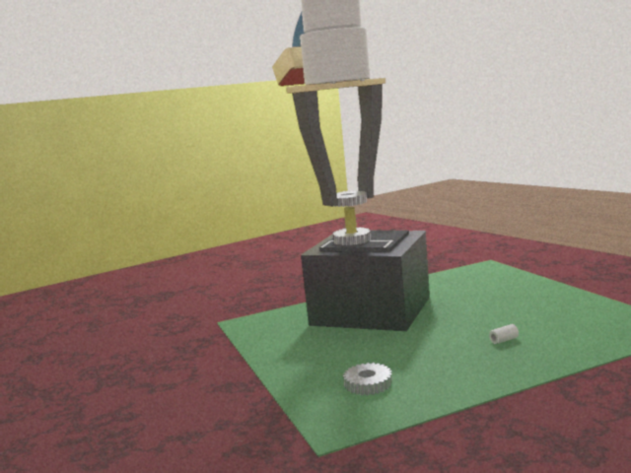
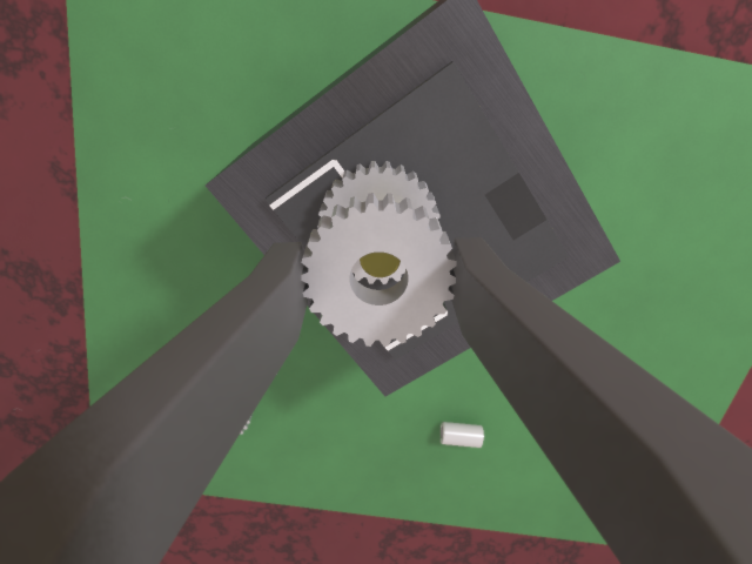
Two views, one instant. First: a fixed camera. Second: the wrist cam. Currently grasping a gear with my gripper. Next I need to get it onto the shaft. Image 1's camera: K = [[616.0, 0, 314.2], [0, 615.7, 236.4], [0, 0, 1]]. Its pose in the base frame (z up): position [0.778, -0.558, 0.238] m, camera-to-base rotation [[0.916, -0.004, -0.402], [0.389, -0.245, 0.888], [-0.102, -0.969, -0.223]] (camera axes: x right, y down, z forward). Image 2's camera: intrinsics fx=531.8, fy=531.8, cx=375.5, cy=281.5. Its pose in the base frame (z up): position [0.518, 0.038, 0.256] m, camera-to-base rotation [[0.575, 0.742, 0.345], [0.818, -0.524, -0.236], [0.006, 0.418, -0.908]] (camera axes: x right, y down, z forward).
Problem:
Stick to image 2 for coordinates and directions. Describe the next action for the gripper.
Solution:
It's lined up and straight, so push it straight on.
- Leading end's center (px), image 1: (348, 203)
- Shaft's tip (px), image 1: (349, 207)
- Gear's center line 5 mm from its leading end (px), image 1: (347, 198)
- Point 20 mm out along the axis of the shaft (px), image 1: (347, 187)
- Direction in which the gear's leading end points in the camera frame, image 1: [0.10, 0.97, 0.22]
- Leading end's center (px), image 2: (378, 265)
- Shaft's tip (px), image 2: (380, 260)
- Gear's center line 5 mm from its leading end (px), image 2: (378, 272)
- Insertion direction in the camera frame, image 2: [-0.01, -0.42, 0.91]
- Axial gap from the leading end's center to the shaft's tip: 4.4 mm
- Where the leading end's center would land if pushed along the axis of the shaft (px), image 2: (378, 258)
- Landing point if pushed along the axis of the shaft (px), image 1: (348, 207)
